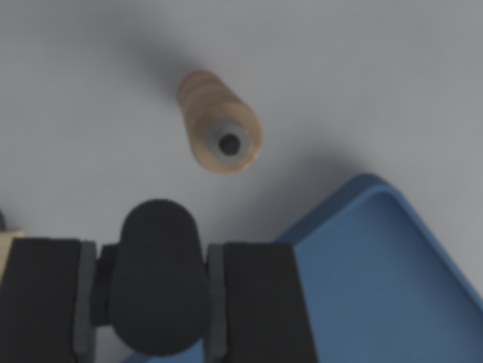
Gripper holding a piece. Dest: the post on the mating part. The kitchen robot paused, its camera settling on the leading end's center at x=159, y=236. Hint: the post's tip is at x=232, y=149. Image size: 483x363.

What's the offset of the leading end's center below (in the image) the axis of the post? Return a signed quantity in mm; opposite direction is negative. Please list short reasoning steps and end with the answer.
Leading end at x=159, y=236, post at x=232, y=149
Gap along the axis ≈ 50.8 mm
Pushed straight on, it lands at x=159, y=174
Its miss has a component of 25.7 px toward the bottom of the picture
Scale that way ≈ 4.57 px/mm
Offset = 25.7 / 4.57 = 5.6 mm
=> +5.6
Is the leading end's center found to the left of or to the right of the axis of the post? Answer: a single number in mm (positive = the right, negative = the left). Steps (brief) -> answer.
Leading end at x=159, y=236, post at x=232, y=149
Gap along the axis ≈ 50.8 mm
Pushed straight on, it lands at x=159, y=174
Its miss has a component of 72.5 px to the left
Scale that way ≈ 4.54 px/mm
Offset = 72.5 / 4.54 = 16.0 mm
=> -16.0
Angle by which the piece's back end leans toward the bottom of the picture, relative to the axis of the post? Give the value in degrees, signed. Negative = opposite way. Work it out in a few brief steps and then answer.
Leading end at x=159, y=236
30 mm back along its center line: x=160, y=304
If it were straight, that would be at x=160, y=304
The difference has a component of 0.0 px toward the bottom of the picture
At about 7.73 px/mm, that's 0.0 / 7.73 = 0.0 mm
Its back end leans asin(0.0 / 30) = 0° that way
=> 0
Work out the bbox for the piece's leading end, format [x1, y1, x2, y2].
[120, 198, 198, 273]
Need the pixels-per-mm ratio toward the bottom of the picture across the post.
4.6
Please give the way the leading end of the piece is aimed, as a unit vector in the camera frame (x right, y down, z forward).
[0.03, -0.38, 0.93]
